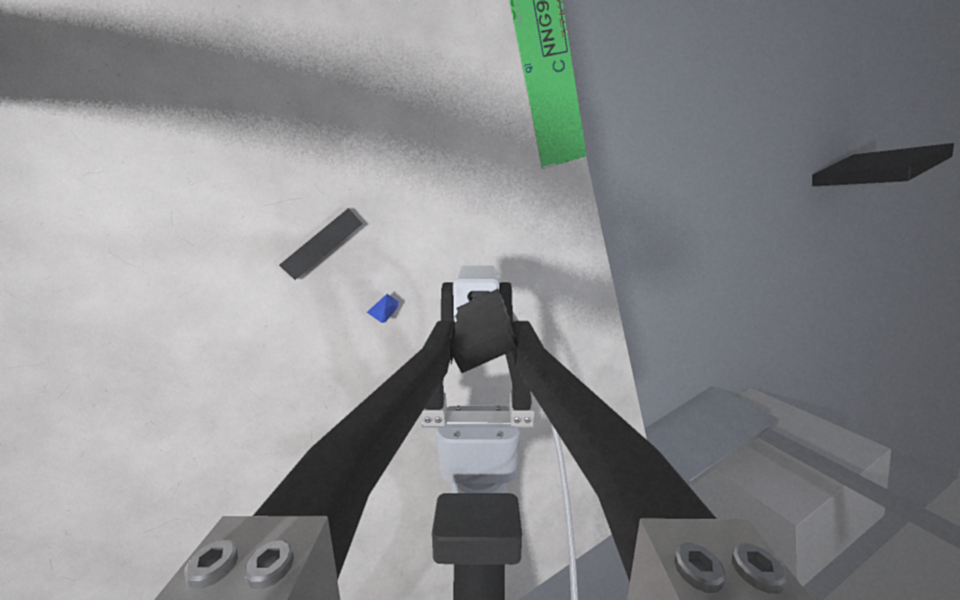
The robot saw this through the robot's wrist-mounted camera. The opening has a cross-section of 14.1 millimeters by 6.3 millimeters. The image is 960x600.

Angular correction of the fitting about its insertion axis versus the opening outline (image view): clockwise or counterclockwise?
clockwise
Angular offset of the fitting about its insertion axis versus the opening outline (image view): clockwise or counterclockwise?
counterclockwise
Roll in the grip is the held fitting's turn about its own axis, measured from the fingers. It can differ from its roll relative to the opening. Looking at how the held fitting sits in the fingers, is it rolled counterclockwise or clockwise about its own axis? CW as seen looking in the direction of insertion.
counterclockwise
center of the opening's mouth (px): [480, 296]
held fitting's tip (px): [479, 301]
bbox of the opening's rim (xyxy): [468, 291, 491, 301]
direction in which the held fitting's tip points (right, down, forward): [-0.03, -0.28, 0.96]
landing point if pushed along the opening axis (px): [480, 296]
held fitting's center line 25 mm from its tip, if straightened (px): [479, 316]
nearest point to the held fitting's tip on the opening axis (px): [479, 301]
